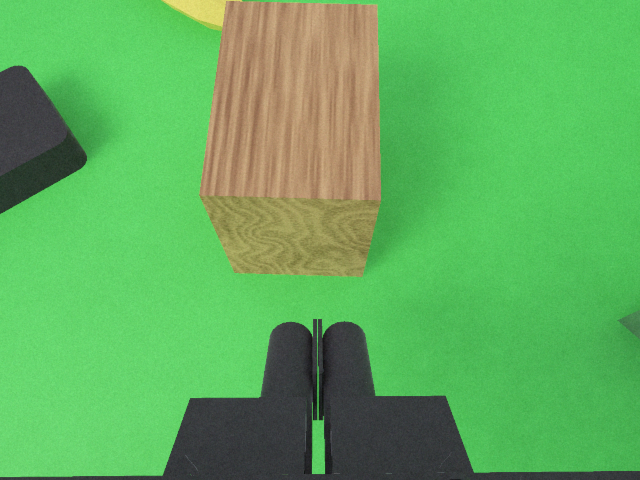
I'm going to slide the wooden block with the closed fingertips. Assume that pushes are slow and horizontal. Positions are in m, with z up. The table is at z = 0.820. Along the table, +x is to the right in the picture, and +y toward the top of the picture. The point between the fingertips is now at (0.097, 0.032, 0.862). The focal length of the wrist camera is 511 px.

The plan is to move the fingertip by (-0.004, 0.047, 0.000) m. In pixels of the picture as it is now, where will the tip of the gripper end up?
(302, 169)

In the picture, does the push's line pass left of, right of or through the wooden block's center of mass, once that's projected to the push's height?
Through it

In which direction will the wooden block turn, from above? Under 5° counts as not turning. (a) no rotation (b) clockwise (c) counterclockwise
a
